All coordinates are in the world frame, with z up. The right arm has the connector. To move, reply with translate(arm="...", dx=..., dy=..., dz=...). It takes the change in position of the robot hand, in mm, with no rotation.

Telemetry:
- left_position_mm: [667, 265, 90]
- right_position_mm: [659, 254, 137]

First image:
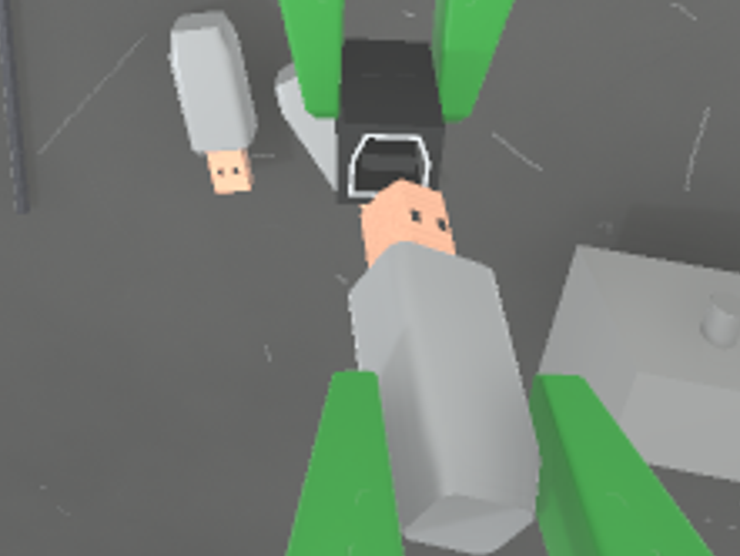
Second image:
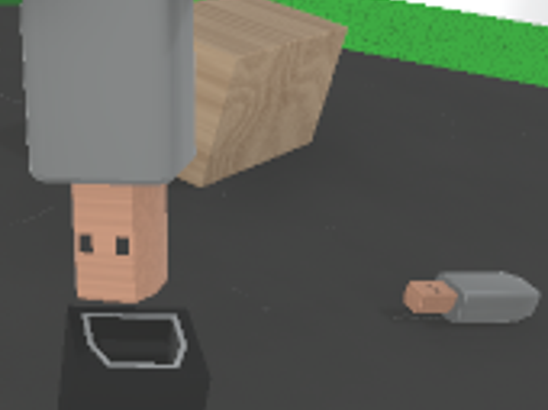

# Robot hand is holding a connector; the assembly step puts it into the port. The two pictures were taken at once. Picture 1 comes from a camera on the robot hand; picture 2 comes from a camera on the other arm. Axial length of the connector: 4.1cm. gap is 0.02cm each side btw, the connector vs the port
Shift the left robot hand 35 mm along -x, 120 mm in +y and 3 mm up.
translate(arm="left", dx=-35, dy=120, dz=3)
